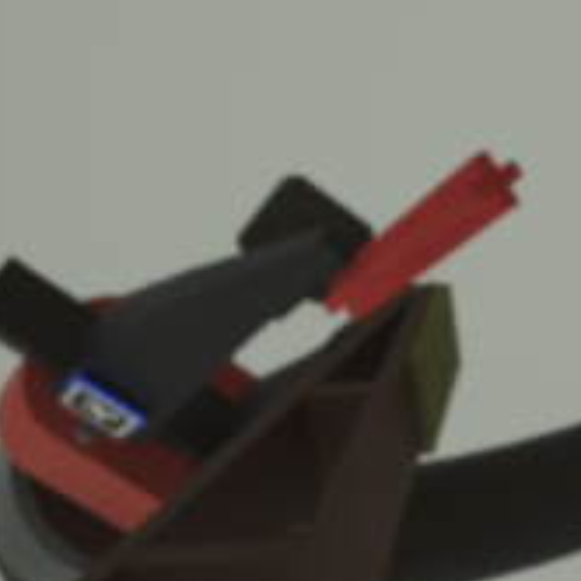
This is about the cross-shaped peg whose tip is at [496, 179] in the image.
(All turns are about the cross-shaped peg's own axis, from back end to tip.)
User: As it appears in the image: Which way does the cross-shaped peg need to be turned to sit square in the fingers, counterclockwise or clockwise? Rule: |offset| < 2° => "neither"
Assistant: Counterclockwise
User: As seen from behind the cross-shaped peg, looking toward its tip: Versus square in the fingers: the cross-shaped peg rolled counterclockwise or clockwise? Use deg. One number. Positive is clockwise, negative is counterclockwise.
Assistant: -24
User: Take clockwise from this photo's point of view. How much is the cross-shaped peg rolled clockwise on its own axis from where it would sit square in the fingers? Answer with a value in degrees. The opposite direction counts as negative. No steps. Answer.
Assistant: 24
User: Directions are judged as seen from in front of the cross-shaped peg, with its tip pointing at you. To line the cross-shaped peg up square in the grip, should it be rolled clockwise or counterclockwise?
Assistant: Counterclockwise
